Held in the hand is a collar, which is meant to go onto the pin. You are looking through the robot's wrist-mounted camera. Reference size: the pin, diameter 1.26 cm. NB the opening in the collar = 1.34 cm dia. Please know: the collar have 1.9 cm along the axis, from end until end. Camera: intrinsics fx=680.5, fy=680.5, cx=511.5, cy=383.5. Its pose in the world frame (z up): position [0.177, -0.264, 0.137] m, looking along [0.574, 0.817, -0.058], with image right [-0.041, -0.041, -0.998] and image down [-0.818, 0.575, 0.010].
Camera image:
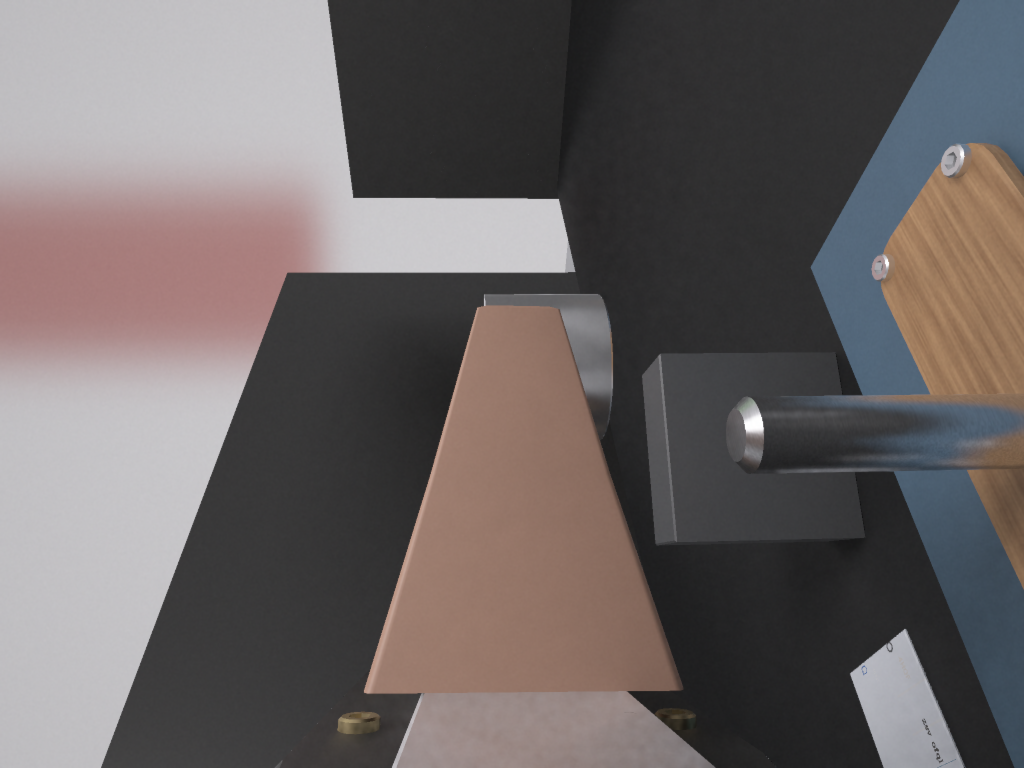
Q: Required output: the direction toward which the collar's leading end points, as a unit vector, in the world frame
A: [0.00, 0.00, -1.00]
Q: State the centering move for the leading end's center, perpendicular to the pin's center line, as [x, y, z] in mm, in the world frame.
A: [-10.8, 4.2, 0.0]
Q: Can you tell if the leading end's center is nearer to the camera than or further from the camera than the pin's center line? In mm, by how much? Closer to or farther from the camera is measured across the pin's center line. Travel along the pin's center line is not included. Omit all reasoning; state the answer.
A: Further, 2.5 mm
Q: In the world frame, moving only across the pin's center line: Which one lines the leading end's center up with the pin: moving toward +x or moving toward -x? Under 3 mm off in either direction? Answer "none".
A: -x
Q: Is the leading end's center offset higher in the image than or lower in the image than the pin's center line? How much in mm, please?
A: Higher, 11.4 mm
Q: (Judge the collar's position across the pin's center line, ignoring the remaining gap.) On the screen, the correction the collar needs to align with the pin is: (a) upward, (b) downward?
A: (b) downward
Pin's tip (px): (735, 435)
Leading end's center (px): (598, 367)
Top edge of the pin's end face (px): (735, 408)
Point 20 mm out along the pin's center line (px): (614, 437)
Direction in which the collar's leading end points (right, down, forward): [1.00, -0.01, 0.06]
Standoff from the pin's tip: 22.0 mm
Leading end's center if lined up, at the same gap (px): (602, 437)
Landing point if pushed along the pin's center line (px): (728, 366)
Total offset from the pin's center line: 11.6 mm
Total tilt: 0 degrees
